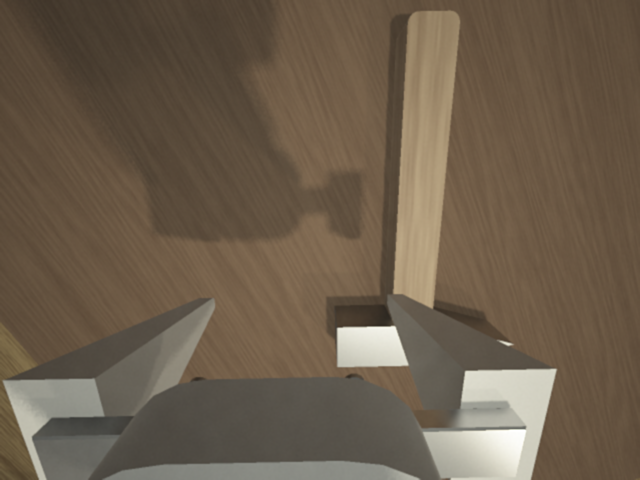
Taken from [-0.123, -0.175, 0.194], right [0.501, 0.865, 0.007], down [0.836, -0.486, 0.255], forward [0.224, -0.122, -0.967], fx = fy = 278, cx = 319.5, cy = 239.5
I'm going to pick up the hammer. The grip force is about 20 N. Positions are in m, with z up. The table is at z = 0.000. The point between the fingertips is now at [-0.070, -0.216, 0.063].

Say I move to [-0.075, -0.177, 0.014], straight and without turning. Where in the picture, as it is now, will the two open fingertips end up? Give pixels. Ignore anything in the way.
[284, 234] and [418, 232]

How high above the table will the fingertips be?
0.014 m

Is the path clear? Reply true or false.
false

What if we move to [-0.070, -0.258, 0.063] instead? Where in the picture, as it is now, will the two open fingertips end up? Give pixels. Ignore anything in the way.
[150, 338] and [317, 334]
